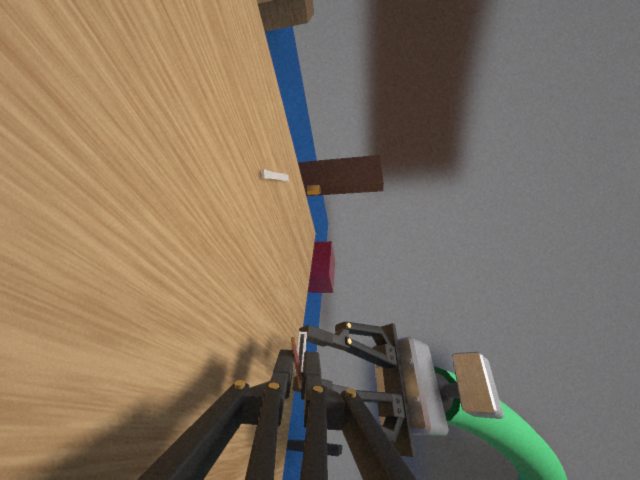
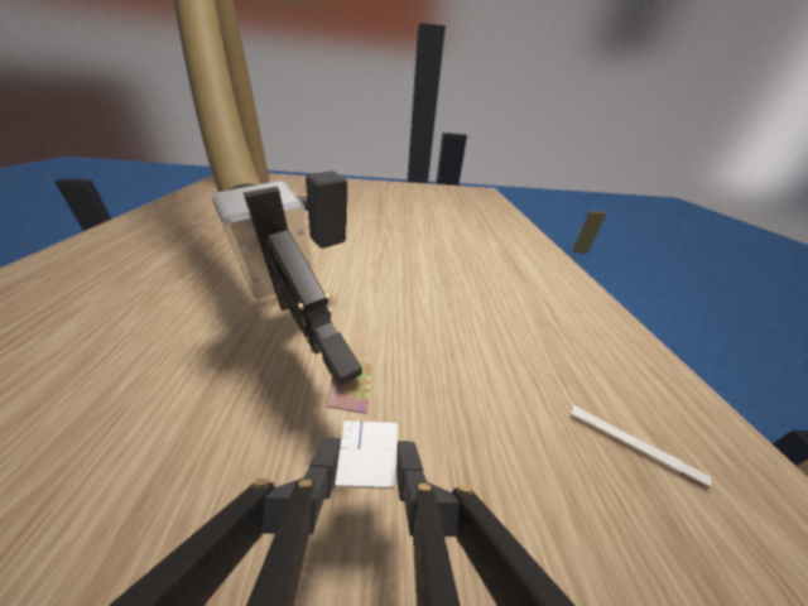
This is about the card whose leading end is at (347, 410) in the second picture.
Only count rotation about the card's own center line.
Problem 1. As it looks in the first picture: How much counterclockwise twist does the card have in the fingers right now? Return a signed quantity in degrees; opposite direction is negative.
19
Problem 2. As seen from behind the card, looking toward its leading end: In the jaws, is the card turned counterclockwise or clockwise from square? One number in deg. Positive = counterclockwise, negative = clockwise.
19
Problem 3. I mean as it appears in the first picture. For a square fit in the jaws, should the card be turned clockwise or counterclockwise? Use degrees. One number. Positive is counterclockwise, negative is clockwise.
-19
